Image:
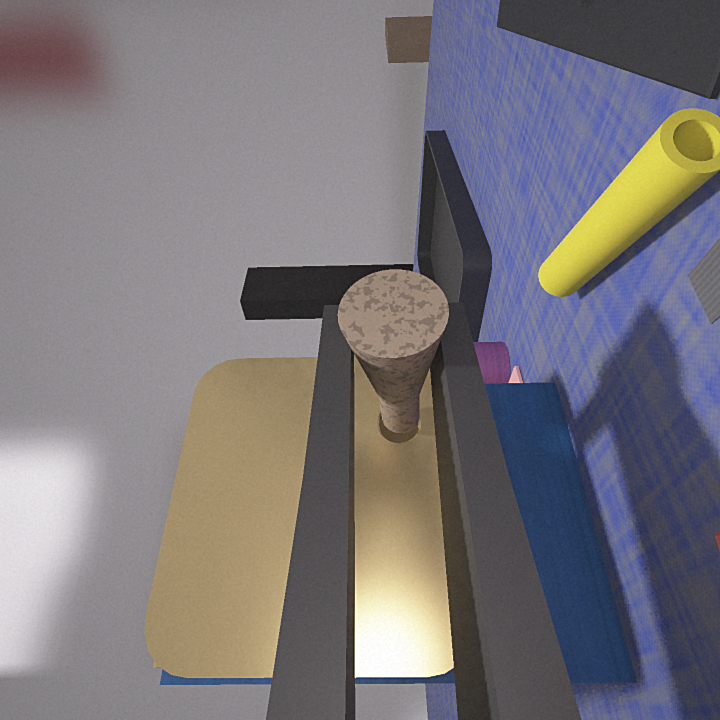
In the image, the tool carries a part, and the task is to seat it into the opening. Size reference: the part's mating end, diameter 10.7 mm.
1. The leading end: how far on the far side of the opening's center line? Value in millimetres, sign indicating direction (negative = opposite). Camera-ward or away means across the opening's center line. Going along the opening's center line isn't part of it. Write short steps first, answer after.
Leading end at (400, 419), opening at (399, 422)
Gap along the axis ≈ 2.5 mm
Pushed straight in, it lands at (400, 422)
Its miss has a component of 0.2 px away from the camera
Scale that way ≈ 3.09 px/mm
Offset = 0.2 / 3.09 = 0.1 mm
Answer: 0.1
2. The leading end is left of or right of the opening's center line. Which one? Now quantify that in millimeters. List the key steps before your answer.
Leading end at (400, 419), opening at (399, 422)
Gap along the axis ≈ 2.5 mm
Pushed straight in, it lands at (400, 422)
Its miss has a component of 1.5 px right
Scale that way ≈ 3.43 px/mm
Offset = 1.5 / 3.43 = 0.4 mm
Answer: right, 0.4 mm
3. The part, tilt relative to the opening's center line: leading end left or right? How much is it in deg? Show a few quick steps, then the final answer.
Leading end at (400, 419)
50 mm back along its center line: (392, 313)
If it were straight, that would be at (412, 307)
The difference has a component of 19.1 px left
At about 5.03 px/mm, that's 19.1 / 5.03 = 3.8 mm
Its tail end leans asin(3.8 / 50) = 4° that way, so its leading end points right
Answer: right, 4 deg
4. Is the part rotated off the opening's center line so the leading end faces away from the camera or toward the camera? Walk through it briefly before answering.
If it were straight, the part would be seen about 26° from end-on
It's seen about 25° from end-on
Its tail end leans 26 - 25 = 1° toward the camera, so its leading end points away from the camera
Answer: away
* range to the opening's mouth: 14.0 cm
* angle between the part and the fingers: 89 deg
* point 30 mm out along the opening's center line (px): (404, 368)
